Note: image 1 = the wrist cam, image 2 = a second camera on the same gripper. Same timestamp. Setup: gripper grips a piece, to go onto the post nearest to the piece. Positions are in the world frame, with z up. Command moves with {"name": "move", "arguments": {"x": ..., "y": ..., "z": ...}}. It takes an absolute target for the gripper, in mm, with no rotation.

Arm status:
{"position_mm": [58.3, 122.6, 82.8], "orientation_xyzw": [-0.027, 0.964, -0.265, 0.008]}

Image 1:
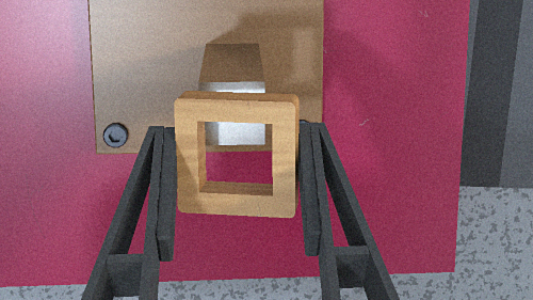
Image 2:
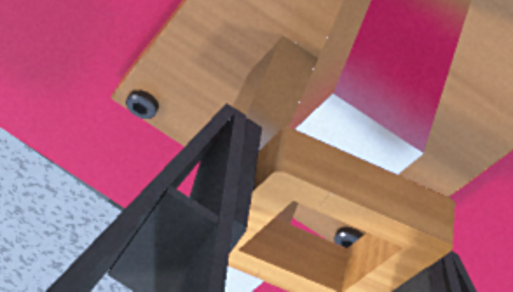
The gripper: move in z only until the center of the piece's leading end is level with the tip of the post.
{"name": "move", "arguments": {"x": 58.3, "y": 122.6, "z": 71.0}}
